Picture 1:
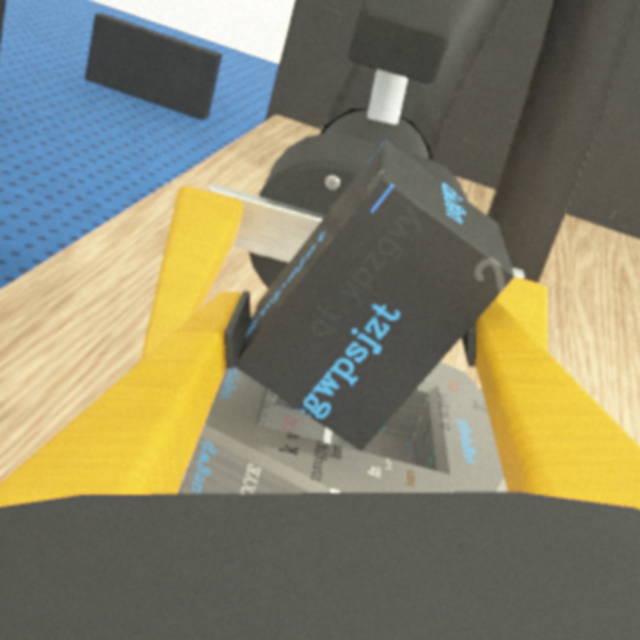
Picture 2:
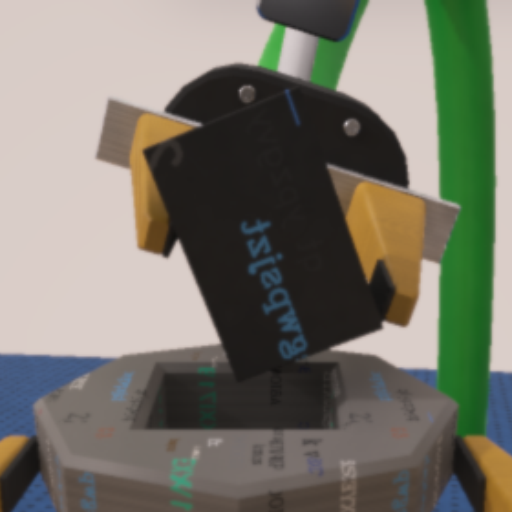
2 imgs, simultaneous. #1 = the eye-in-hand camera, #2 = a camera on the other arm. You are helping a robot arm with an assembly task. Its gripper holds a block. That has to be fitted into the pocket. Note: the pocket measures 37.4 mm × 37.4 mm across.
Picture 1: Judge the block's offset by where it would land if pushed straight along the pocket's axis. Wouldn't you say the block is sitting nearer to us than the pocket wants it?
Yes
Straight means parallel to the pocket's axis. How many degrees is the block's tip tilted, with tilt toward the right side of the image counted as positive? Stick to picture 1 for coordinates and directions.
-21.1°
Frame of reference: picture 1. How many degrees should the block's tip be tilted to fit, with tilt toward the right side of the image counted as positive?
21.1°
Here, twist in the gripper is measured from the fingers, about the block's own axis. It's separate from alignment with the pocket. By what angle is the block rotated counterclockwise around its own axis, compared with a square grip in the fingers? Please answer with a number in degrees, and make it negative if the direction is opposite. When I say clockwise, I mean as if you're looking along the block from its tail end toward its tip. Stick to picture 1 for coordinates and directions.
-1.8
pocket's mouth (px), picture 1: (356, 401)
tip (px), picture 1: (305, 373)
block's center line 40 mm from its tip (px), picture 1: (423, 230)
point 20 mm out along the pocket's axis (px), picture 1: (381, 323)
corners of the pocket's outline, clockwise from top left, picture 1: (284, 346), (431, 385), (440, 467), (265, 421)
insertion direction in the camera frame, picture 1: [-0.28, 0.91, 0.29]
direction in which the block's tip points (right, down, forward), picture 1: [-0.60, 0.74, 0.29]
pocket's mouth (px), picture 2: (244, 392)
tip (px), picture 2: (307, 338)
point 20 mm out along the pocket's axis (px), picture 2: (243, 296)
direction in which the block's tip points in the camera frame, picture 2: [0.36, 0.88, 0.32]
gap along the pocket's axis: 8.6 mm
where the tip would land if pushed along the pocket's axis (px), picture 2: (307, 376)
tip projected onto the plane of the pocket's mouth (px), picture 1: (295, 408)
